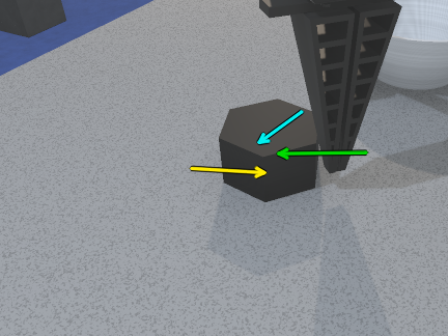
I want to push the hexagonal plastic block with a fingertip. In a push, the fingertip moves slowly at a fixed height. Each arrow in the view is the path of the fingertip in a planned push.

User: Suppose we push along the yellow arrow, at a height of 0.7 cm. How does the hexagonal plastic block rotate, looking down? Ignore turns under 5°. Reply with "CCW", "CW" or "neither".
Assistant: CCW
